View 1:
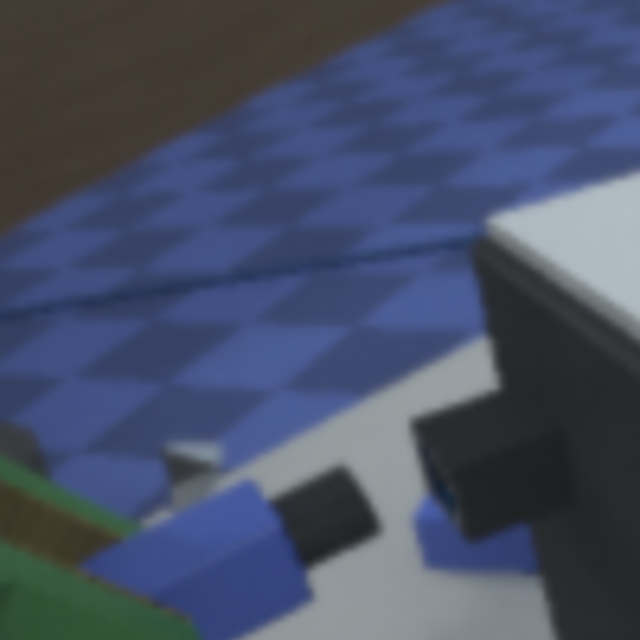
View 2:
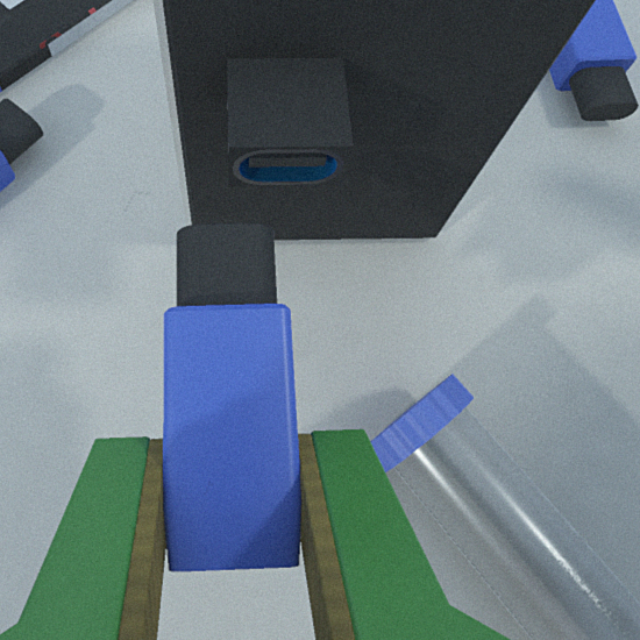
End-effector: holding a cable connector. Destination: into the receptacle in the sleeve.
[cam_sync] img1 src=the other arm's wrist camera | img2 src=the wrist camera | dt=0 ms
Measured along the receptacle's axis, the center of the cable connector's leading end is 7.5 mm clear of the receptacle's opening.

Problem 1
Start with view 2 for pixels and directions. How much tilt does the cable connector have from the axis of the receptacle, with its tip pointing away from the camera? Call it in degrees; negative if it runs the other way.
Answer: -8
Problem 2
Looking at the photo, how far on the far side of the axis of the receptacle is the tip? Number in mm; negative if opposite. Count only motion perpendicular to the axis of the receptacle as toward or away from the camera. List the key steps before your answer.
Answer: View 2: tip at (225, 231), receptacle at (287, 167)
View 1: tip at (362, 496), receptacle at (437, 480)
Let g be the gap along the axis, d the offset away from view 2's camera, and s the offset to the right in view 2
s ≈ -8.2 mm
In view 2 it looks 7.5 mm out along the axis: 0.86 g + 0.51 d + 0.03 s = 7.5
In view 1 it looks -1.2 mm across the axis (down is positive): 0.9 d + 0.43 s = -1.2
Solving: g = 7.5 mm, d = 2.6 mm
So: 2.6
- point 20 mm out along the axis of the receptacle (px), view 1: (273, 539)
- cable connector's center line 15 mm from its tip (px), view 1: (250, 553)
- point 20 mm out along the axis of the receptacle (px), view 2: (297, 318)
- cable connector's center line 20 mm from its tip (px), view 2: (229, 394)
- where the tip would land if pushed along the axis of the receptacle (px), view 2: (224, 179)
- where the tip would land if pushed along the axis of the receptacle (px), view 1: (420, 475)
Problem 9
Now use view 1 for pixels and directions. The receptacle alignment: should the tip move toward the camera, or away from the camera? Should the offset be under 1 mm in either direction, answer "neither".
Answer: toward
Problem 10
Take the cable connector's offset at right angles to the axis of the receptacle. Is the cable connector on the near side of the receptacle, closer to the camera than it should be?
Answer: No
